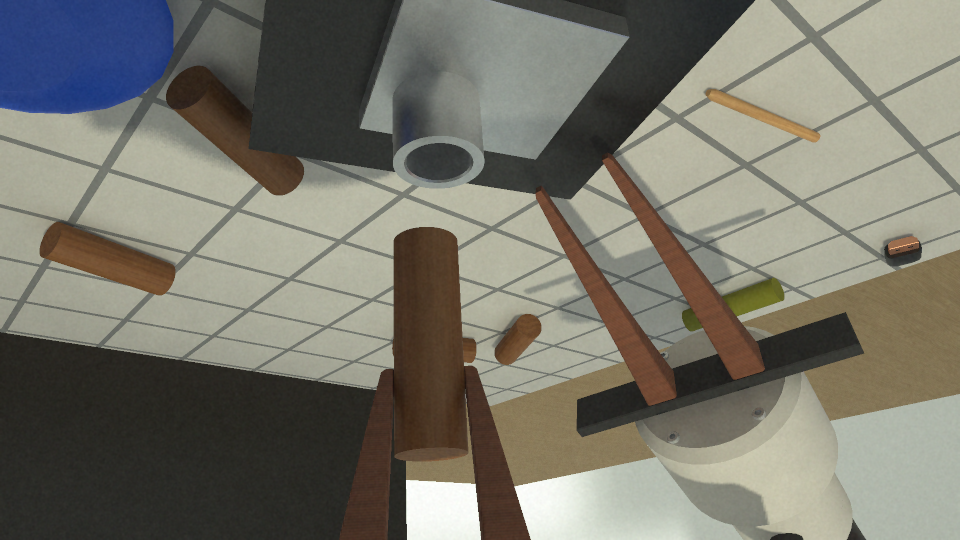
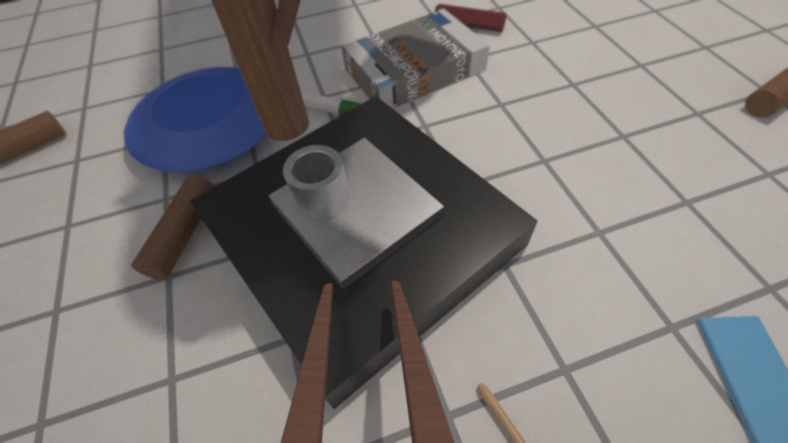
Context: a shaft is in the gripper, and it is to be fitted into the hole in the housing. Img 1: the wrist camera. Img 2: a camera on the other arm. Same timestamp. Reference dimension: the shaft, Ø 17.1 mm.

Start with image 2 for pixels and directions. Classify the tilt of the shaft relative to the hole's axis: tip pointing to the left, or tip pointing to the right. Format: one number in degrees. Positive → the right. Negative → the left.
+0.1
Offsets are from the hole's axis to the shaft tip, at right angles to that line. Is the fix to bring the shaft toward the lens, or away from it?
Toward the lens, 2 mm.
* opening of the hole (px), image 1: (438, 163)
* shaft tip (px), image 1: (425, 242)
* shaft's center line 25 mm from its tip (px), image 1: (428, 330)
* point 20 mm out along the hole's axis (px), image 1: (441, 226)
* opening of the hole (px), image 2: (312, 166)
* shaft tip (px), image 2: (287, 125)
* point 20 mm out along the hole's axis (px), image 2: (302, 131)
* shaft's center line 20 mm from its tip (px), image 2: (271, 80)
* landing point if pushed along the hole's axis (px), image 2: (301, 166)
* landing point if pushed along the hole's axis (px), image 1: (423, 169)
